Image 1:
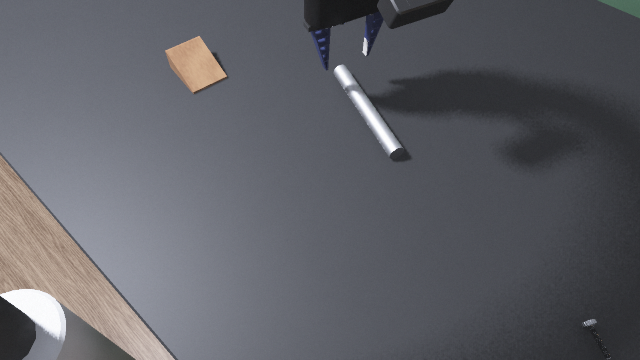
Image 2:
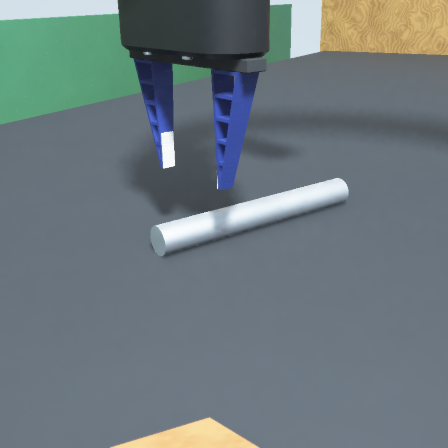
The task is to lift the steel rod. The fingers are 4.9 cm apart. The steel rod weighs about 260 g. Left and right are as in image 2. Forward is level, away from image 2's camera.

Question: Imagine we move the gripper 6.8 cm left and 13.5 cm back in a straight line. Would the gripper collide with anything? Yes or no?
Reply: No
